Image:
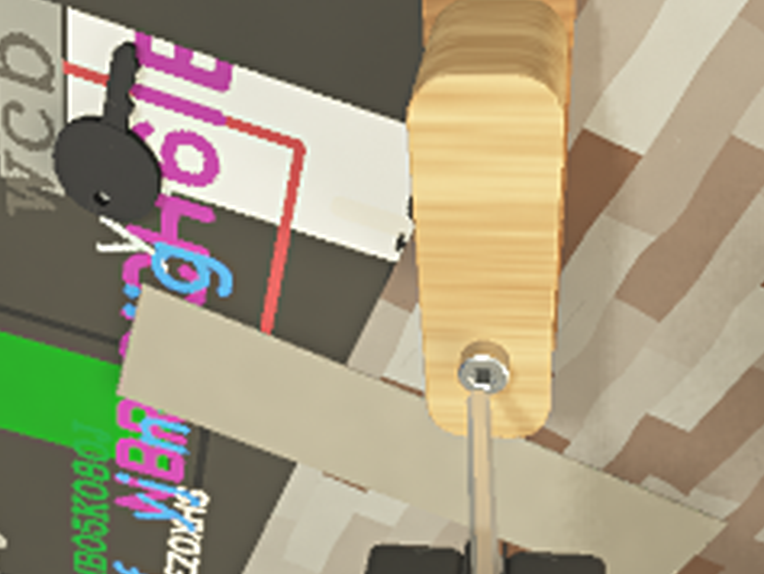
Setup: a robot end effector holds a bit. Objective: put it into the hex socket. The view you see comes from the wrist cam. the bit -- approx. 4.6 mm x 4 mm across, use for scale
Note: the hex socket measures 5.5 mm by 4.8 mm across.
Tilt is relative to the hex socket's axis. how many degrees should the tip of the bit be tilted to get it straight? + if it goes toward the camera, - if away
+10°
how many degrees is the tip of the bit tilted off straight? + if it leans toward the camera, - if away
-10°
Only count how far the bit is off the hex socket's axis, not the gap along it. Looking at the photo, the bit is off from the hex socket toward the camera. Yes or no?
Yes
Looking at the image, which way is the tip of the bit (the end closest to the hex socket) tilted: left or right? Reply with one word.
left
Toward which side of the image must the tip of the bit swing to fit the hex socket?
Right
